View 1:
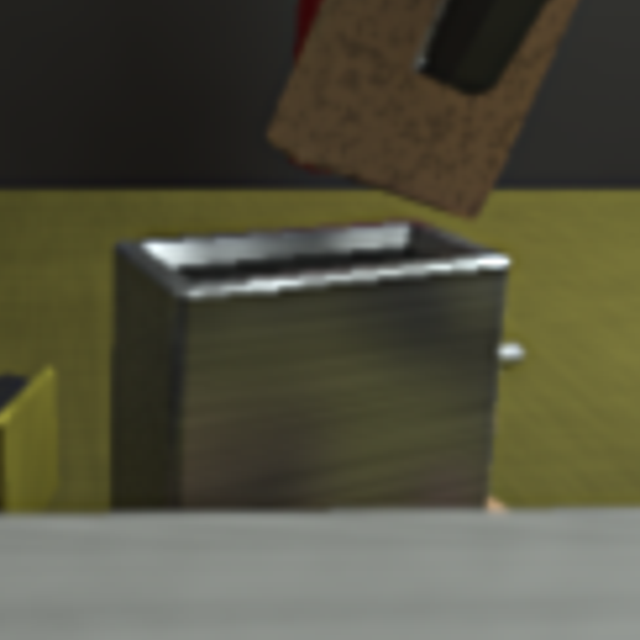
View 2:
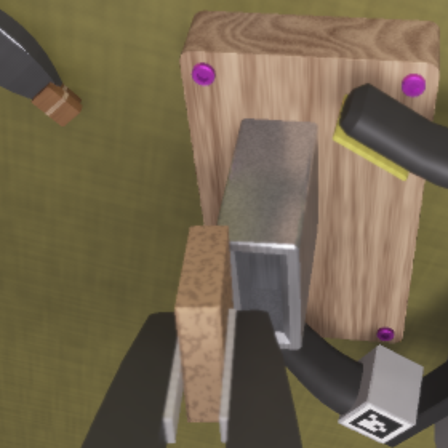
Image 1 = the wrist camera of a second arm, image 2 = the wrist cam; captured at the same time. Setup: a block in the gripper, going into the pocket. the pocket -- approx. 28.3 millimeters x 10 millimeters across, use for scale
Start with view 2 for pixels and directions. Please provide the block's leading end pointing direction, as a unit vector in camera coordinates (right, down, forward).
[-0.01, -0.56, 0.83]

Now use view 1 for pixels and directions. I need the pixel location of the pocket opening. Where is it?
[315, 249]

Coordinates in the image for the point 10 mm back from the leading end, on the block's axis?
[409, 102]

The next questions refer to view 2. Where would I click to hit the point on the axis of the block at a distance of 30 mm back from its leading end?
[203, 359]

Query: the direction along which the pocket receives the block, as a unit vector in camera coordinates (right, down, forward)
[0.12, -0.79, 0.60]

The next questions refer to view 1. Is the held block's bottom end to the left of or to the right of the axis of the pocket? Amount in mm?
right, 6 mm

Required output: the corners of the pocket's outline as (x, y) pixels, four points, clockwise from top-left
[166, 248], [405, 228], [455, 250], [204, 274]

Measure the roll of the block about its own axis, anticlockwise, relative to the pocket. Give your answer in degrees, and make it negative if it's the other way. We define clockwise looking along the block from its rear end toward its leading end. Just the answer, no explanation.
1

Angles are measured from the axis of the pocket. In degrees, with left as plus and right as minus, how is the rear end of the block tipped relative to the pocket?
-20°

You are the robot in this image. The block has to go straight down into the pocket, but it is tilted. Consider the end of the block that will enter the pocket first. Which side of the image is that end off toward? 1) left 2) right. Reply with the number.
1

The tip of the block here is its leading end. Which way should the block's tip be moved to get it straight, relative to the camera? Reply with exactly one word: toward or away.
away

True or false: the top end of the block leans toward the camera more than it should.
False

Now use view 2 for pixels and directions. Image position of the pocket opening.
[259, 300]

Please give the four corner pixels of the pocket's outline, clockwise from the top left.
[232, 256], [278, 260], [282, 338], [242, 335]

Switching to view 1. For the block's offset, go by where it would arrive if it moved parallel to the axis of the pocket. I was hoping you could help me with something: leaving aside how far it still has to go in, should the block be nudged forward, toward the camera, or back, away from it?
forward

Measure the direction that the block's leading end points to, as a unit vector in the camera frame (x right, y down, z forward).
[-0.40, 0.91, 0.12]

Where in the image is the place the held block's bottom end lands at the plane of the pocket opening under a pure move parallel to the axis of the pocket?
[371, 222]

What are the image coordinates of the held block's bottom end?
[373, 183]

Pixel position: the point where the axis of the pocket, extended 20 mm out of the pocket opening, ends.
[325, 53]

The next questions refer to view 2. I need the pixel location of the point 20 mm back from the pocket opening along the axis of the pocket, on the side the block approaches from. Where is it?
[246, 371]

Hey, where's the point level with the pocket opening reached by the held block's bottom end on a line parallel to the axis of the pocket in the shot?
[217, 263]

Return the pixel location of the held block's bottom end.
[213, 278]
